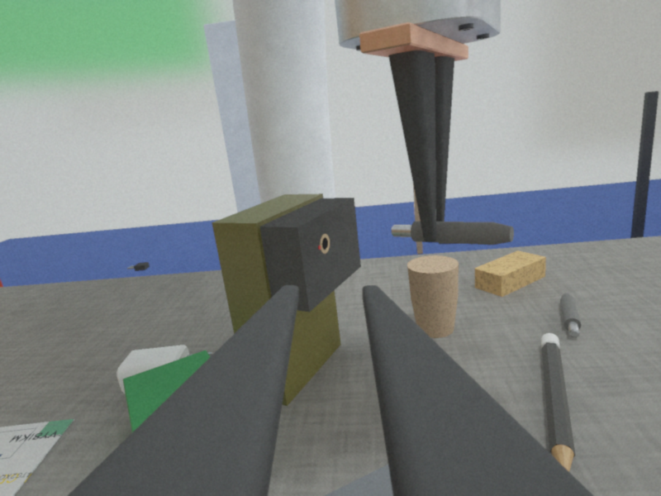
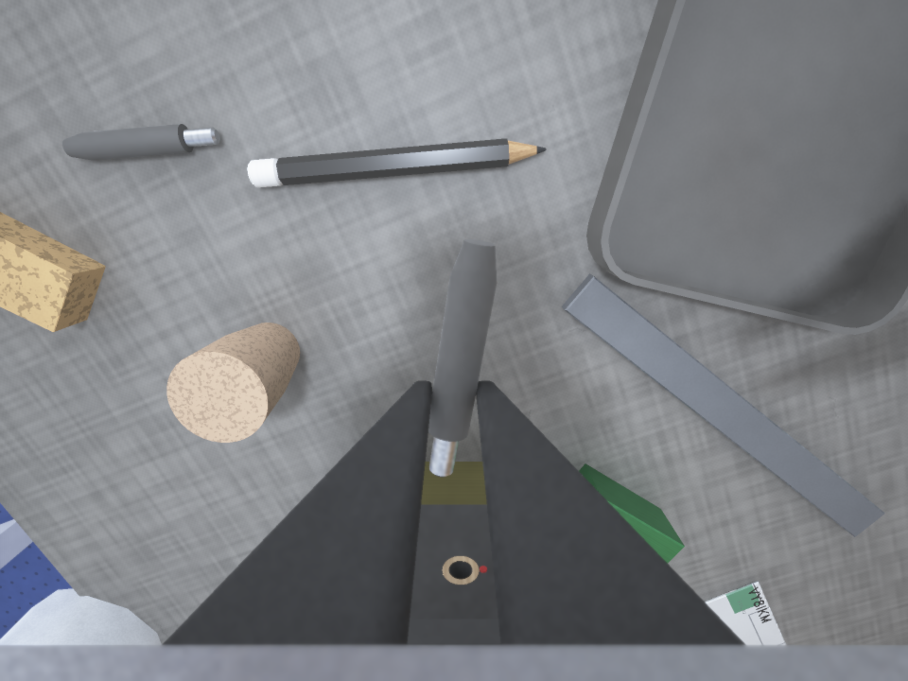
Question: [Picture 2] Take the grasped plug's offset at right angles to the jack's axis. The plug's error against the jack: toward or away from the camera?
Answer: Toward

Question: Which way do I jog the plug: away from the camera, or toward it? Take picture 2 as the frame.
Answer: away

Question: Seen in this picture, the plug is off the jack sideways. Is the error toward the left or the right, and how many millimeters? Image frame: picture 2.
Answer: Toward the left, 5 mm

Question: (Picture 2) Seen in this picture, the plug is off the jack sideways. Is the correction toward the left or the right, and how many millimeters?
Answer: Toward the right, 5 mm

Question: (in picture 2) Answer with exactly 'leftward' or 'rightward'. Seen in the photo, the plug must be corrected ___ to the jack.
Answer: rightward

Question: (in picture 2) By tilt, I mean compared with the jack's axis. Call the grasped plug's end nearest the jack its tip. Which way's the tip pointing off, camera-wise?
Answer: Away from the camera.

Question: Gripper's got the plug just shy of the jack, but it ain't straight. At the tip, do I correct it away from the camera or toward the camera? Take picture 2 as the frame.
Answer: Toward

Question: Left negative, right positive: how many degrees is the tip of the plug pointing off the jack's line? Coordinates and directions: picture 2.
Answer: -8.6°

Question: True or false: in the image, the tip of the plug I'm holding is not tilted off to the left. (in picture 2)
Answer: False

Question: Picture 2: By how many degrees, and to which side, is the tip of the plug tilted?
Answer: 8.6° to the left
